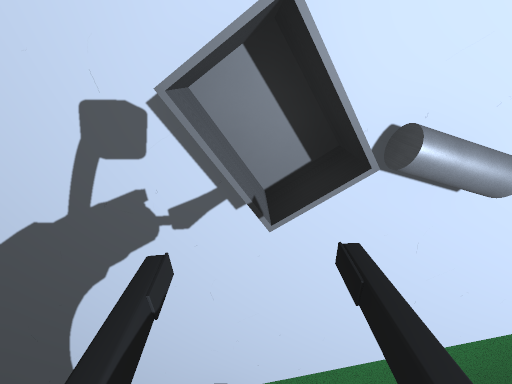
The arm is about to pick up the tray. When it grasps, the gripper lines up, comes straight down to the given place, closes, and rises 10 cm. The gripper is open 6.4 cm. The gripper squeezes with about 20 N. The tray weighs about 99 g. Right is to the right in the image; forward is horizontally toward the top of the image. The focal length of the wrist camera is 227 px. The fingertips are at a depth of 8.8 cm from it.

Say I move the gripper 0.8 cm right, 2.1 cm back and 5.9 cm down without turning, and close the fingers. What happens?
The fingers miss it, and close on air.

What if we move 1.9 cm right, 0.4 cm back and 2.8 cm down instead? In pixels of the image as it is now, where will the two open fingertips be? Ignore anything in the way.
(225, 227) and (351, 219)

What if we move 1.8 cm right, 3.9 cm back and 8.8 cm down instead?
(233, 219) and (311, 215)

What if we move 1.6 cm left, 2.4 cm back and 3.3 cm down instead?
(166, 253) and (280, 246)

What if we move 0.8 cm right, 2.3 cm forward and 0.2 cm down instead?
(186, 208) and (367, 197)
